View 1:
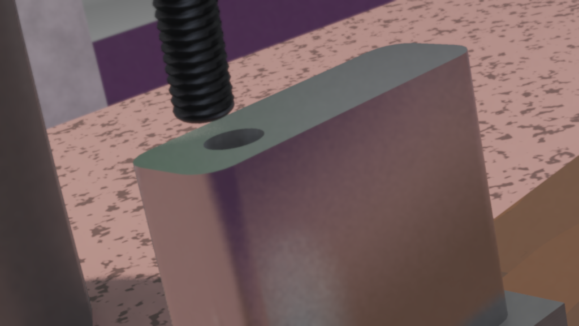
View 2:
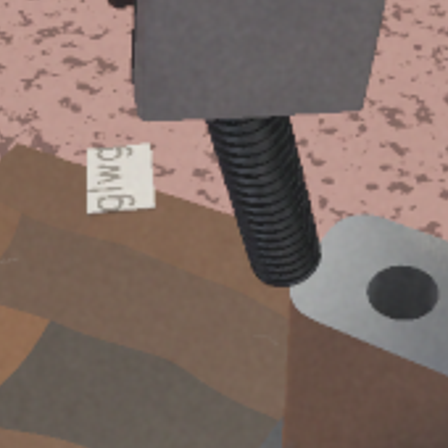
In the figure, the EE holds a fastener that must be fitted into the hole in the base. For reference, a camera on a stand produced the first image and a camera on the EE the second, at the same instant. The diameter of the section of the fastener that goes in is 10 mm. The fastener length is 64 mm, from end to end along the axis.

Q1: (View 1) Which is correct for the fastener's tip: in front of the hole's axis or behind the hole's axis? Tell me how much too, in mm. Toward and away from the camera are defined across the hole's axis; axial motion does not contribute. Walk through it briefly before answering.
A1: View 1: leading end at (204, 109), hole at (233, 139)
View 2: leading end at (286, 259), hole at (402, 292)
Let g be the gap along the axis, d the offset away from view 1's camera, and s the offset to the right in view 1
s ≈ -3.7 mm
In view 1 it looks 5.4 mm out along the axis: 0.96 g + 0.28 d = 5.4
In view 2 it looks -16.4 mm across the axis (right is positive): 0.84 d + 0.55 s = -16.4
Solving: g = 10.6 mm, d = -17.1 mm
Final answer: 17.1 mm in front
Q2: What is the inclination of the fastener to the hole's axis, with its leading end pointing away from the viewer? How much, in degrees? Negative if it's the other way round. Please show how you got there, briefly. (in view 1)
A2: If it were straight, the fastener would be seen about 75° from end-on
It's seen about 63° from end-on
Its rear end leans 75 - 63 = 12° toward the viewer, so its leading end points away from the viewer
Final answer: +12
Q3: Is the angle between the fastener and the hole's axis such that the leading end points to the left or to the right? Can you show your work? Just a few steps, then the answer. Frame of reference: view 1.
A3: Leading end at (204, 109)
10 mm back along its center line: (194, 51)
If it were straight, that would be at (190, 48)
The difference has a component of 2.6 px to the right
At about 6.55 px/mm, that's 2.6 / 6.55 = 0.4 mm
Its rear end leans asin(0.4 / 10) = 2° that way, so its leading end points to the left
Final answer: Left
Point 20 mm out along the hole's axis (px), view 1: (209, 26)
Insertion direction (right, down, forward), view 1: [0.19, 0.93, 0.31]
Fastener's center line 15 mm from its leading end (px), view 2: (267, 190)
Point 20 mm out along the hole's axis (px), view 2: (417, 193)
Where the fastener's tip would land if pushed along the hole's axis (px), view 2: (284, 310)
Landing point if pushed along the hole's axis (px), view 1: (218, 173)
